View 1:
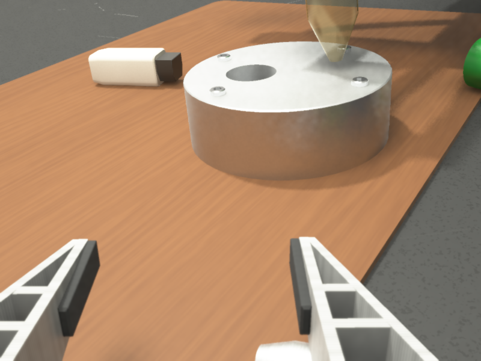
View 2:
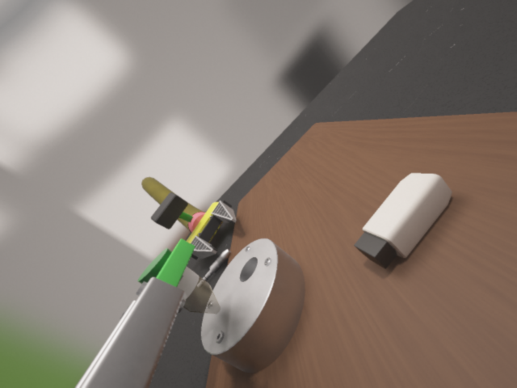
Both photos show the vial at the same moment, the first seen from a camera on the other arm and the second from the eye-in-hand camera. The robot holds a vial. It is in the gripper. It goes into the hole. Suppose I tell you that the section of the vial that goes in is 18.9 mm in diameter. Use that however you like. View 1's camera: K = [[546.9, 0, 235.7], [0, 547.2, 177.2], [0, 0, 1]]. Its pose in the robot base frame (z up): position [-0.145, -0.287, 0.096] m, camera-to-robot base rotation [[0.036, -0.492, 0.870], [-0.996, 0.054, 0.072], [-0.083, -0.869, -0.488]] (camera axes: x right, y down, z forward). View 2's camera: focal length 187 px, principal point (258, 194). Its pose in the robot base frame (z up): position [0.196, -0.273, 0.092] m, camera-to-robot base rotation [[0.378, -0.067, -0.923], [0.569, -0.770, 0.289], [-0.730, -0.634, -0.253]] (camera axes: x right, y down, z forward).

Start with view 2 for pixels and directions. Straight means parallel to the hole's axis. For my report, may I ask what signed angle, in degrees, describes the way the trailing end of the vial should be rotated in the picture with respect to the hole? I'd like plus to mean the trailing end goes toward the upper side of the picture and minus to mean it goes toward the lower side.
-4°
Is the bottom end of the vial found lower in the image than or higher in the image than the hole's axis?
Lower
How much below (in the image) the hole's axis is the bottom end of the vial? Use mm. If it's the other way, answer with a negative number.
+32.7
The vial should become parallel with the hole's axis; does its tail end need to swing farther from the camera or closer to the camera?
Farther
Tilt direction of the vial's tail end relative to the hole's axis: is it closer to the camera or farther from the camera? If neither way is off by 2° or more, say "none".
Closer
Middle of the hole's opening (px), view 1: (251, 72)
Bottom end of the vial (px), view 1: (335, 60)
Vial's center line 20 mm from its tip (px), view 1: (332, 7)
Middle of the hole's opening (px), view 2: (248, 268)
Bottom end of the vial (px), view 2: (218, 310)
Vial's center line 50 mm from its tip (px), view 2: (158, 267)
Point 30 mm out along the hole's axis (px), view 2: (216, 246)
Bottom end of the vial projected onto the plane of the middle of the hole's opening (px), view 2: (220, 311)
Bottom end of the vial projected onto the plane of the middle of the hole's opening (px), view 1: (335, 66)
